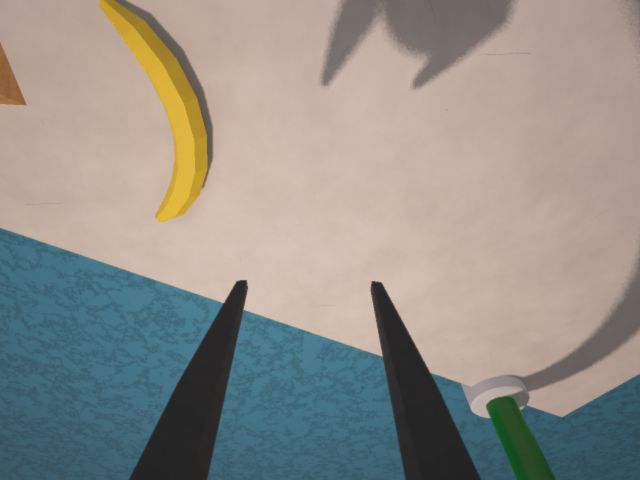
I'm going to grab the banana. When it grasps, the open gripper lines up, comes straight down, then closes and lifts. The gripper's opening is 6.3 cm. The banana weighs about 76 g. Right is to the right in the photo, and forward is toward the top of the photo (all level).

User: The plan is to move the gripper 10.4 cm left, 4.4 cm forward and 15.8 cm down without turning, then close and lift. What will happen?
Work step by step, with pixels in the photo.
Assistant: Open fingertips: (146, 115) and (223, 117)
Their height above the table: 0.9 cm
Way in: clear.
The fingers overlap it by 1.5 cm from their tips.
Width at the pads: 2.8 cm
Once gripped, the pads press on it about 5° from head-on.
Weight: about 76 g
Center of mass: (176, 134), 1.7 cm horizontally from the middle of where it's gripped
The pads can hold that.
Answer: It's held firmly, and lifts cleanly.
